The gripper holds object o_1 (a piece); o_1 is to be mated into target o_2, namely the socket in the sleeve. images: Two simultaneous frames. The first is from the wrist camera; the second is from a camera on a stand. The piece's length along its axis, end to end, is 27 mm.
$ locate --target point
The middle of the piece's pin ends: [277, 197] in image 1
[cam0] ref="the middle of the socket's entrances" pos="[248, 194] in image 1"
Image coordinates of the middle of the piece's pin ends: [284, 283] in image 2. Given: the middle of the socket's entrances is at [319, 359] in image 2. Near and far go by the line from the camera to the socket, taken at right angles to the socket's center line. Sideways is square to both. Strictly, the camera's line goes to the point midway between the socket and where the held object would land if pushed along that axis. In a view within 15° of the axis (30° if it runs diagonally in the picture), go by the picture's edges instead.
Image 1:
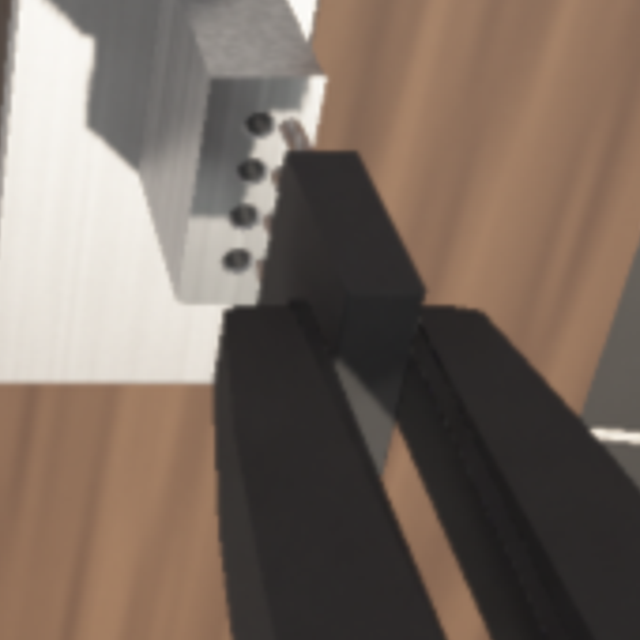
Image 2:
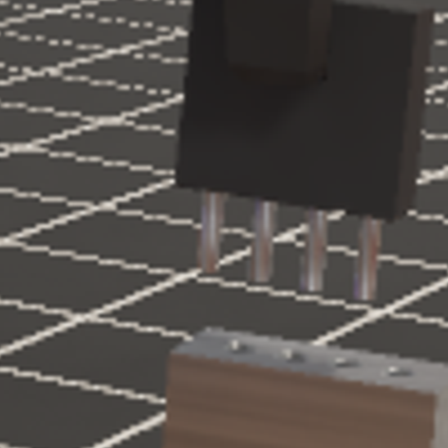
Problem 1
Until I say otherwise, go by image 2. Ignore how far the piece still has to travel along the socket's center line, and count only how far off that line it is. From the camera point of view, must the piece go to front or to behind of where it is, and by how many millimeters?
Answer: To front, 1.8 mm
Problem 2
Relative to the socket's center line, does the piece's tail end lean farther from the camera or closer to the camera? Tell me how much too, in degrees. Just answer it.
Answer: farther, 1°
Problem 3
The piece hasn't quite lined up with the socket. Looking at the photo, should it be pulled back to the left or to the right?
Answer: It should be pulled back to the right.
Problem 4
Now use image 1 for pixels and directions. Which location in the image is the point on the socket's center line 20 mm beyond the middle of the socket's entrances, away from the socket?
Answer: [298, 327]
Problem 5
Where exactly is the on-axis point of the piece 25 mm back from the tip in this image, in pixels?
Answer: [356, 381]
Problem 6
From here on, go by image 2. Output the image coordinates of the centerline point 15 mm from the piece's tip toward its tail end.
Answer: [301, 122]
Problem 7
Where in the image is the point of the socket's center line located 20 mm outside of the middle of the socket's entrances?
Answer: [335, 144]
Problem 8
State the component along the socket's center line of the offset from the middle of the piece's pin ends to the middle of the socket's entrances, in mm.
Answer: 6.4 mm
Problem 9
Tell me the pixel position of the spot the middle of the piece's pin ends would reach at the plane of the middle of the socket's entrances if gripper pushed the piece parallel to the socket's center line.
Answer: [279, 351]
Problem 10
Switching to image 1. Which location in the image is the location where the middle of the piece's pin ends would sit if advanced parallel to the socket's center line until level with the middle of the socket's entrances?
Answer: [261, 158]
